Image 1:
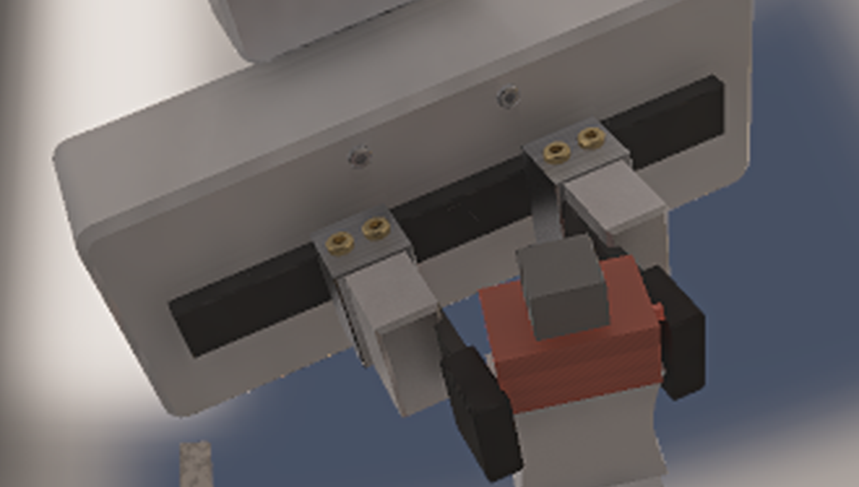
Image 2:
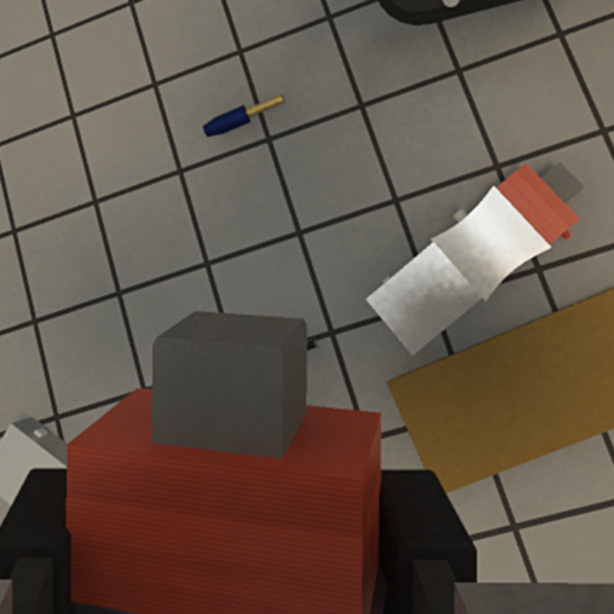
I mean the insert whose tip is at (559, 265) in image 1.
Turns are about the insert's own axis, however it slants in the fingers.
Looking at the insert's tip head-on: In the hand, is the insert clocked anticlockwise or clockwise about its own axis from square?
Clockwise
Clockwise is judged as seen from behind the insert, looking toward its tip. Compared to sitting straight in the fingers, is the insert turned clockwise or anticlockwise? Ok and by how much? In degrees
Anticlockwise, 15°
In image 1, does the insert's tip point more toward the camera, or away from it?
Toward
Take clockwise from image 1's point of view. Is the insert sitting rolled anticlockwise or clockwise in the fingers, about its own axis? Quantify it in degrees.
Clockwise, 15°
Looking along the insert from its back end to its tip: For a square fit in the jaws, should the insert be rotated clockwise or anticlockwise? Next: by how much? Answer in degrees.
Clockwise, 15°
